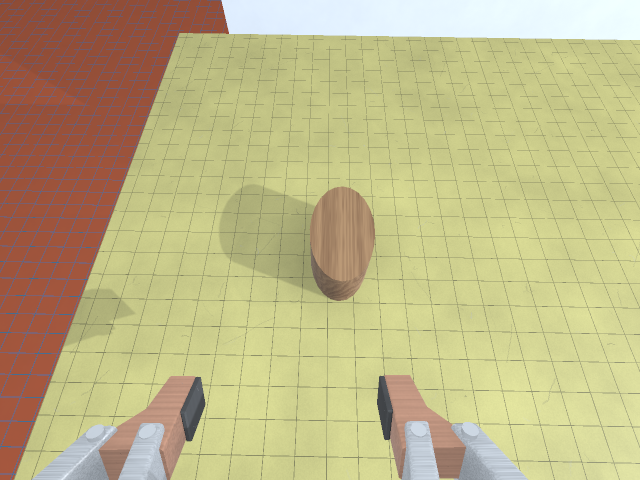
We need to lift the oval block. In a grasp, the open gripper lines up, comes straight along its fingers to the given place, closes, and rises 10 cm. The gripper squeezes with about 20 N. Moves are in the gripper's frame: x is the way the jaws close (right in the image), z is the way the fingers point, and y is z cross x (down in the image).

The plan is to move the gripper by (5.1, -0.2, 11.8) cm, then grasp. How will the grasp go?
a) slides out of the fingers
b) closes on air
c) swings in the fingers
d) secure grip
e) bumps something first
e

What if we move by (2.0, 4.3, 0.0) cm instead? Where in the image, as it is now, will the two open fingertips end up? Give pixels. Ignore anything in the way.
(266, 468) and (419, 467)

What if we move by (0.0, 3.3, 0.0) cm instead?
(214, 452) and (372, 451)

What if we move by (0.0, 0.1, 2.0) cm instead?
(218, 354) and (369, 353)

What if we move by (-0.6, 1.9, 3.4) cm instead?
(219, 365) and (351, 364)

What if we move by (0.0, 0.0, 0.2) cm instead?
(205, 386) and (377, 385)

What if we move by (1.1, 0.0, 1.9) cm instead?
(243, 353) and (395, 353)

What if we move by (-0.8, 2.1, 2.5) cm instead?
(210, 381) and (348, 380)

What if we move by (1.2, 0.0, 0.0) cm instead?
(236, 390) and (410, 389)
